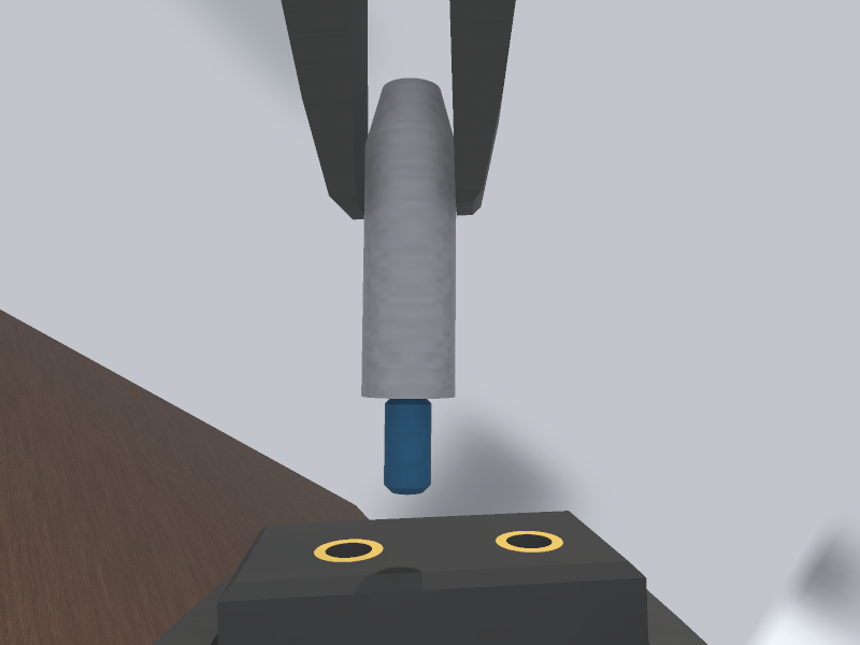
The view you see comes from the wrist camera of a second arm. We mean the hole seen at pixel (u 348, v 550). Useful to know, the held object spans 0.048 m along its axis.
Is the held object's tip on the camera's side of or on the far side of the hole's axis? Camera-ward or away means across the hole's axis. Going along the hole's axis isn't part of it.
Camera's side
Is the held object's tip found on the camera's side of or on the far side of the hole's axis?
Camera's side
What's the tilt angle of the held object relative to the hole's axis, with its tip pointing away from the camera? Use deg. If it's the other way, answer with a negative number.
-2
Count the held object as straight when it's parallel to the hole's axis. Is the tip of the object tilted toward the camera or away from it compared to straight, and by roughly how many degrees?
Toward the camera, 2°
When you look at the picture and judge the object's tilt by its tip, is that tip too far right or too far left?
The tip is too far left.
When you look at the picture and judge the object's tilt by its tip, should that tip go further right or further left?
The tip should go further right.
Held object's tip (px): [407, 491]
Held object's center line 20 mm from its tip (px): [409, 320]
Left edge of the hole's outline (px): [325, 551]
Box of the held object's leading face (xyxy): [390, 488, 423, 494]
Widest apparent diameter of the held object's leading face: 33 px
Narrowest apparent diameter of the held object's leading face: 7 px
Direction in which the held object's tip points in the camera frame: [-0.01, 1.00, -0.07]
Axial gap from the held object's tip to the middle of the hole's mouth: 8.2 mm
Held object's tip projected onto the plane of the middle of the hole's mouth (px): [408, 562]
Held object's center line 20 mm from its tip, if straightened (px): [404, 319]
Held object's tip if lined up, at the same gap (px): [347, 483]
